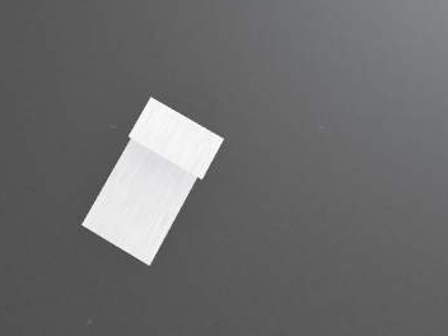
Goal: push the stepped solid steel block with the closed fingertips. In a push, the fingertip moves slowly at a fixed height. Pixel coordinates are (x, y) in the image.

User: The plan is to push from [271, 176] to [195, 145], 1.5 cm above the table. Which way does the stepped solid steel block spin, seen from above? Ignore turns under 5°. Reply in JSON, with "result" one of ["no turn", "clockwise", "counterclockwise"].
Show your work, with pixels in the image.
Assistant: In the image, it goes mostly left.
The center of mass is at [161, 162].
The push's line passes above the center of mass.
Pushing left, above the center of mass, turns it counterclockwise.
Answer: {"result": "counterclockwise"}
